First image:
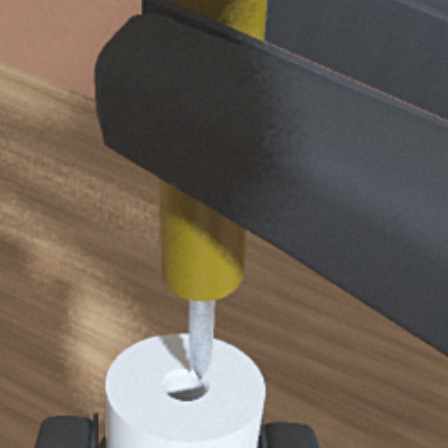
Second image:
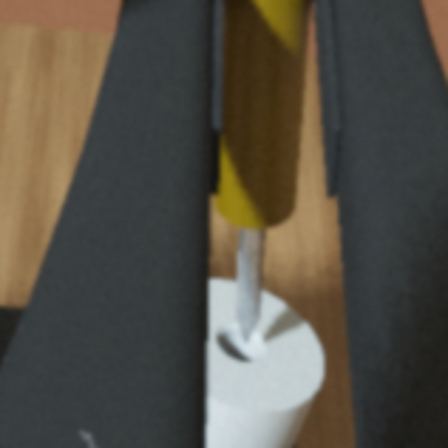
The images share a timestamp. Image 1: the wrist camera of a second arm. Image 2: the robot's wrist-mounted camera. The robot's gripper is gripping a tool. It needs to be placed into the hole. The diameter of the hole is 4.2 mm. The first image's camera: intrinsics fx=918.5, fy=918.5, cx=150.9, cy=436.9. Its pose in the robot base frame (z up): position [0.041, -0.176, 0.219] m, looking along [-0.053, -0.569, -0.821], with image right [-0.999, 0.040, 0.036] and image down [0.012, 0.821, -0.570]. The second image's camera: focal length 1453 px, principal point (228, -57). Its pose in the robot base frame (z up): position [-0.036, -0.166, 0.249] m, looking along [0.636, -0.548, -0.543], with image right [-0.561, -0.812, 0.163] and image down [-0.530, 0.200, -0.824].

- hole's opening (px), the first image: (185, 384)
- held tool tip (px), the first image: (200, 378)
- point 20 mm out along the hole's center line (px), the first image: (197, 220)
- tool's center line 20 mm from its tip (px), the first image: (202, 252)
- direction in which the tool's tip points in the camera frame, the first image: [0.03, 0.48, 0.88]
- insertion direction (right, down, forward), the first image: [-0.03, 0.70, 0.72]
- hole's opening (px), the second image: (240, 342)
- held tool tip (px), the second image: (246, 342)
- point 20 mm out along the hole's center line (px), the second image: (306, 179)
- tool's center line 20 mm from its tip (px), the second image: (255, 182)
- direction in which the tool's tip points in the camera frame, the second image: [-0.03, 0.84, 0.55]
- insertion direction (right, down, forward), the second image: [-0.29, 0.85, 0.45]
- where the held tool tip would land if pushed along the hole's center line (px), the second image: (241, 355)
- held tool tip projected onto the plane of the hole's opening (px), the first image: (199, 390)
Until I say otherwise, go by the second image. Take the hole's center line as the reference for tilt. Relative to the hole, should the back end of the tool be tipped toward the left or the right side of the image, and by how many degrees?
Toward the right side, 13 degrees
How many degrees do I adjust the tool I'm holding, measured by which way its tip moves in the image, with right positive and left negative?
-13°
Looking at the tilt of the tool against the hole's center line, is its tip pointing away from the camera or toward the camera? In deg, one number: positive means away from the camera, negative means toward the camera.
10
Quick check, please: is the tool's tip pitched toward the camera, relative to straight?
No
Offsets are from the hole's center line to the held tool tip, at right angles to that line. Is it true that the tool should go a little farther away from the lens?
Yes
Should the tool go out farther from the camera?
Yes
